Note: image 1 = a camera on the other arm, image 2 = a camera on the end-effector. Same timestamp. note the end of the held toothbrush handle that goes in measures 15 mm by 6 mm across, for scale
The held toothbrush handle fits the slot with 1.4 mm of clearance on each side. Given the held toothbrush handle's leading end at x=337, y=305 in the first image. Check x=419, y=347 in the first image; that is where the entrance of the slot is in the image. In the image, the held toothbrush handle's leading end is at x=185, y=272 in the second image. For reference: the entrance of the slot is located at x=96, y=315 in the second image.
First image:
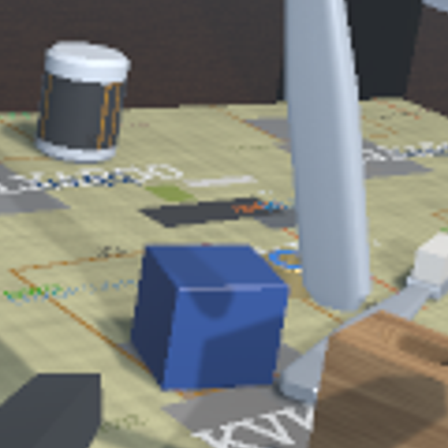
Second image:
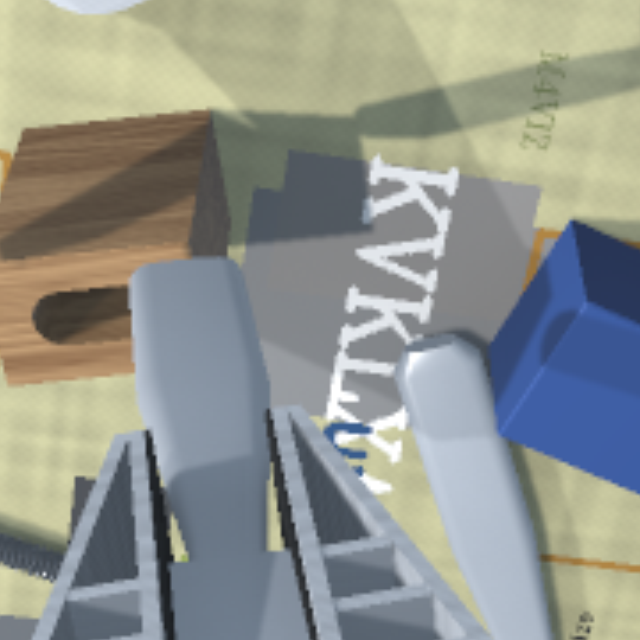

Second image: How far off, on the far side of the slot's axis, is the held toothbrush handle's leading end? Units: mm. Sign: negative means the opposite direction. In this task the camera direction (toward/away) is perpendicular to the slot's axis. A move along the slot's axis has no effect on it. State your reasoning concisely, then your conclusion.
The second image: leading end at x=185, y=272, slot at x=96, y=315
The first image: leading end at x=337, y=305, slot at x=419, y=347
Let g be the gap along the axis, d the offset away from the second image's camera, and s the offset to the right in the second image
s ≈ 10.6 mm
In the second image it looks -8.3 mm out along the axis: 0.54 g + 0.84 d - 0.03 s = -8.3
In the first image it looks 4.7 mm out along the axis: 0.92 g + 0.28 d + 0.27 s = 4.7
Solving: g = 6.1 mm, d = -13.4 mm
Final answer: -13.4
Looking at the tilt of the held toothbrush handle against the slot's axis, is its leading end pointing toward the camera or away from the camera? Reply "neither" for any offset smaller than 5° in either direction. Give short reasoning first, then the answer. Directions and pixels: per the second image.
Leading end at x=185, y=272
50 mm back along its center line: x=207, y=417
If it were straight, that would be at x=147, y=501
The difference has a component of 85.5 px toward the camera
At about 7.36 px/mm, that's 85.5 / 7.36 = 11.6 mm
Its rear end leans asin(11.6 / 50) = 13° that way, so its leading end points away from the camera
Final answer: away
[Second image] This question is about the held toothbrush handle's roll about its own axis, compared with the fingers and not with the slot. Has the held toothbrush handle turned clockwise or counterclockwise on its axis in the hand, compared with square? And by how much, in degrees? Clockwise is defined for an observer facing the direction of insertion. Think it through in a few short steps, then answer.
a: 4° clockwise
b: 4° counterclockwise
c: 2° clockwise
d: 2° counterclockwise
Across its leading end, its midline runs from x=151, y=275 to x=218, y=269
Square in the fingers, that would run from x=152, y=277 to x=218, y=267
So it's rolled about 4° clockwise
Final answer: a
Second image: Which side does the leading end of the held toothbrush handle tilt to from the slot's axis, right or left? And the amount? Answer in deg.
left, 5°
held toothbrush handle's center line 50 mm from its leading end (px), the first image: x=318, y=53
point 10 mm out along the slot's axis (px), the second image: x=86, y=355
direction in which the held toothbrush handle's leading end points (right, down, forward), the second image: [-0.17, -0.32, 0.93]
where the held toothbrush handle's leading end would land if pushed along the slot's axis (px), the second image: x=189, y=249
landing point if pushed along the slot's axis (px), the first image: x=332, y=334
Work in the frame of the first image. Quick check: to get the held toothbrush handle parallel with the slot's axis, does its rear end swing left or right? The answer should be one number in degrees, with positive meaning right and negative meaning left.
13
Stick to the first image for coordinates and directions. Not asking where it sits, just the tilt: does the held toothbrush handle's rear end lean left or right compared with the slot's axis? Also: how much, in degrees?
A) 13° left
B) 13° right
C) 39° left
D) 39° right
A
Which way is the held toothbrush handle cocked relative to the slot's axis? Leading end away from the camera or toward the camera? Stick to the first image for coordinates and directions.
away
